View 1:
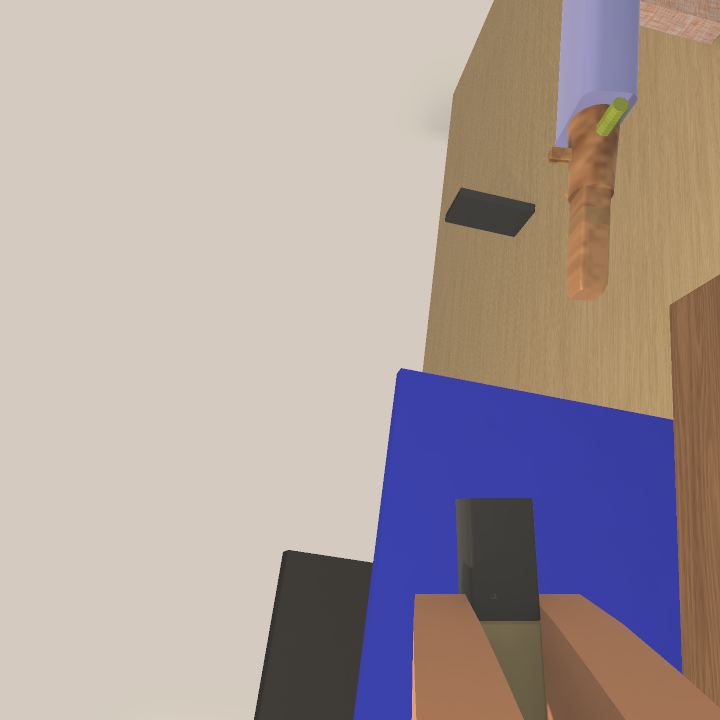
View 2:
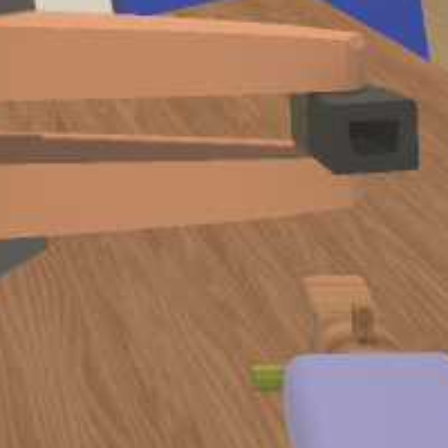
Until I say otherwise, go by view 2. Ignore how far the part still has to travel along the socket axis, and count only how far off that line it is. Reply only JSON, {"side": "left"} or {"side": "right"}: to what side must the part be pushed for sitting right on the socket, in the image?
{"side": "right"}

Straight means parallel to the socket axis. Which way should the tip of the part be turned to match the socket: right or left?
Left

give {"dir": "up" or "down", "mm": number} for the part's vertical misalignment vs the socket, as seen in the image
{"dir": "down", "mm": 10.7}

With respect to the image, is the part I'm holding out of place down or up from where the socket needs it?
down

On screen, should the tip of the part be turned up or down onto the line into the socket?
down

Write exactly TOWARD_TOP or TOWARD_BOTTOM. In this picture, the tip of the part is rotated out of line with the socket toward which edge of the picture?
TOWARD_TOP
